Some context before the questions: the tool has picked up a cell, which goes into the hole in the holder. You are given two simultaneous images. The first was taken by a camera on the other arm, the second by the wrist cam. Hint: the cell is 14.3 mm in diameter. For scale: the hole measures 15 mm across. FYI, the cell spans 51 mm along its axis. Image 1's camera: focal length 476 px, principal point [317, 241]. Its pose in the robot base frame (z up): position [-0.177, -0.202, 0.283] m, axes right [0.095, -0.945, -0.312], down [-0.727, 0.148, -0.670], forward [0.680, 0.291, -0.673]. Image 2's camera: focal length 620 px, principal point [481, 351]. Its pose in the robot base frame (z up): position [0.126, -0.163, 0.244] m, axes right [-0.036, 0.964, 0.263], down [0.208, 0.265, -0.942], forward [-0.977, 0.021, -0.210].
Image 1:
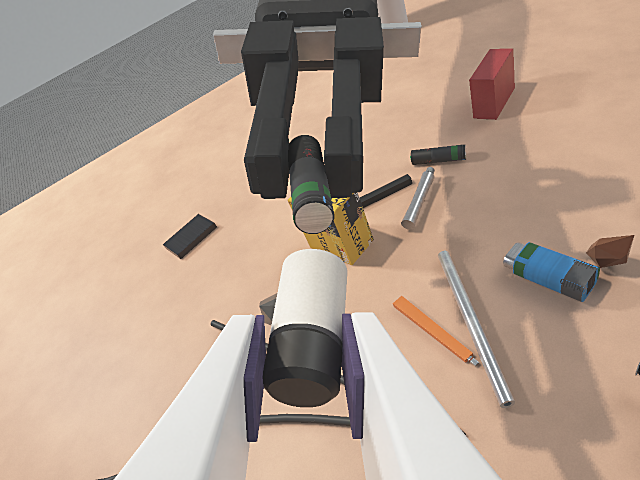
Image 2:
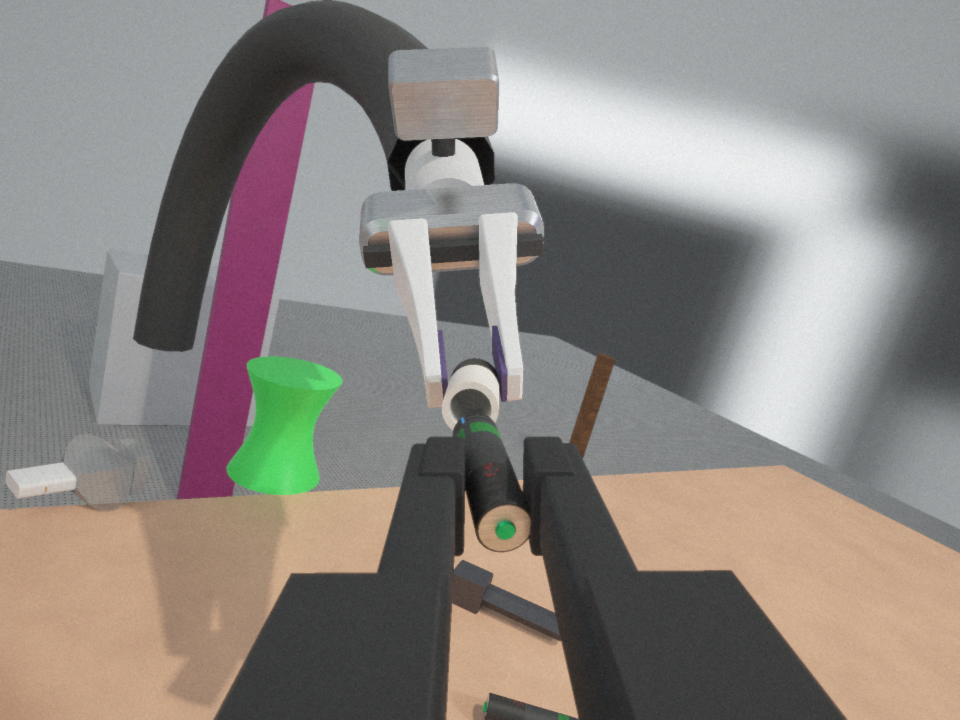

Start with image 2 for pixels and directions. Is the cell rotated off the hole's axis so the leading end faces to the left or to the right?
left
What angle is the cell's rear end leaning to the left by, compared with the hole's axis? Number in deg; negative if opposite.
-12
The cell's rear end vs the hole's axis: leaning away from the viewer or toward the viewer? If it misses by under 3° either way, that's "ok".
away
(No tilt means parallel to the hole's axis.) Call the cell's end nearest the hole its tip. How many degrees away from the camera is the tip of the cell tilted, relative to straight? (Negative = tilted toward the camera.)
-6°
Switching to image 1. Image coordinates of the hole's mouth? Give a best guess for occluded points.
[314, 270]
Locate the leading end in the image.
[313, 218]
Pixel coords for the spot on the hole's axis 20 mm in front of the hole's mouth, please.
[320, 225]
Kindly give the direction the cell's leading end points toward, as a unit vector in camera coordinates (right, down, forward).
[0.09, 0.62, -0.78]
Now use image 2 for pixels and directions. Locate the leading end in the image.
[474, 433]
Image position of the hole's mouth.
[470, 409]
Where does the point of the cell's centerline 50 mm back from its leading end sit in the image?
[505, 528]
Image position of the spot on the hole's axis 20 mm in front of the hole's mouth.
[467, 427]
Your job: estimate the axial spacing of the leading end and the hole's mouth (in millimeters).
23.7 mm
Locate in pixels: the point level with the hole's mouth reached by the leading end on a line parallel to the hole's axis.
[477, 410]
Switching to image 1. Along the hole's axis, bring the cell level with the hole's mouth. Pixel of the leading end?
[306, 271]
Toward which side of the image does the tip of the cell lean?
Right
